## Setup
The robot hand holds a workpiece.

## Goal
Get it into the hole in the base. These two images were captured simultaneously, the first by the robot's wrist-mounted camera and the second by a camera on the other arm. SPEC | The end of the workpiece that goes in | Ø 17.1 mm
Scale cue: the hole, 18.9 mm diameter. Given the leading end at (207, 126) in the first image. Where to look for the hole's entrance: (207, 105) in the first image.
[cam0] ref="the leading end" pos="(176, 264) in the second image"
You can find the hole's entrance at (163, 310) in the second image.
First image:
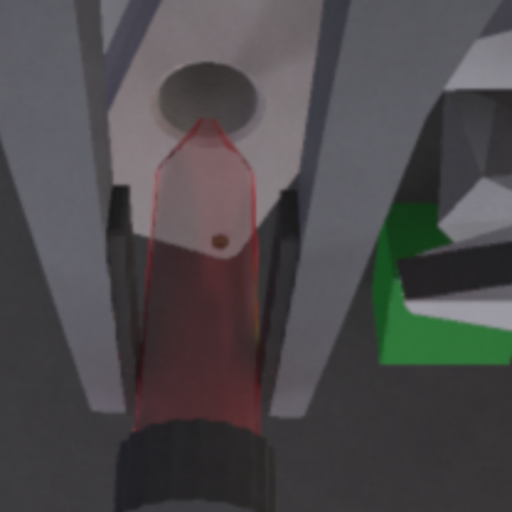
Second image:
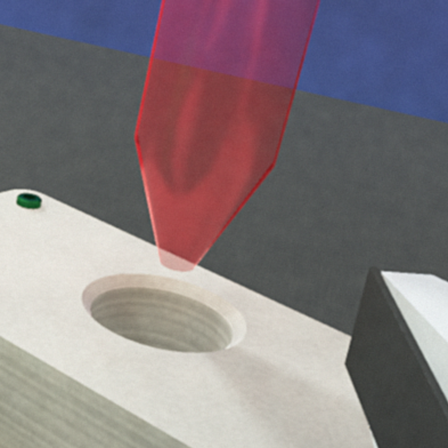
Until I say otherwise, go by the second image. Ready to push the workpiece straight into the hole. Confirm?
Yes. It's lined up and straight, so guide it straight in.
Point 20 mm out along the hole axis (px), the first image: (205, 175)
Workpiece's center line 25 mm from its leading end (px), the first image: (203, 221)
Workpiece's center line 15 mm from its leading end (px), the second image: (203, 151)
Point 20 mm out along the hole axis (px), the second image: (198, 164)
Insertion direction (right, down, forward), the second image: [-0.14, 0.87, 0.47]
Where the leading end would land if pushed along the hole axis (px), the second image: (165, 311)
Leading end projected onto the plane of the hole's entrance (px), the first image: (207, 104)
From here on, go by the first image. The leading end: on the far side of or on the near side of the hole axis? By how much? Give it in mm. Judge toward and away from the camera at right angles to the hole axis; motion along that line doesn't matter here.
0 mm
